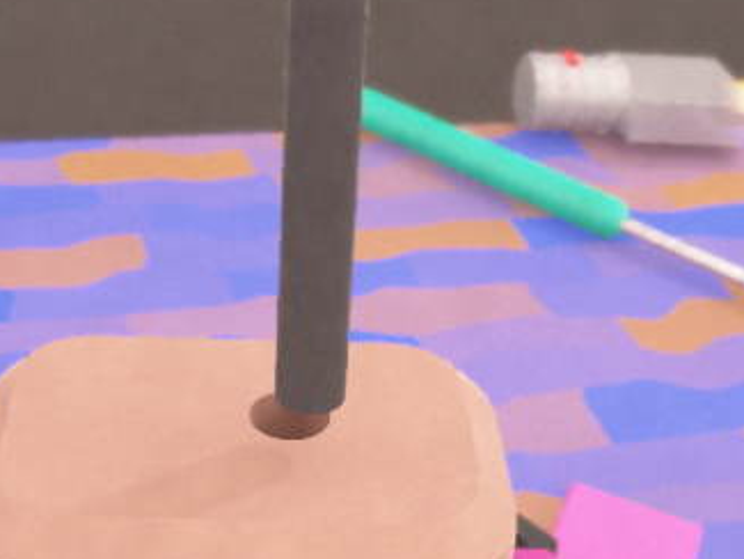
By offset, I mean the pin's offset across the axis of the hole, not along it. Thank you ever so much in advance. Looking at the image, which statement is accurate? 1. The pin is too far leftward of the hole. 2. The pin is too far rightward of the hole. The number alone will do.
2
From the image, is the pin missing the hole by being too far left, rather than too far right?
No
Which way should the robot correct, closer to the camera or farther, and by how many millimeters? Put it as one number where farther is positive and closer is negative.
+3.1 mm
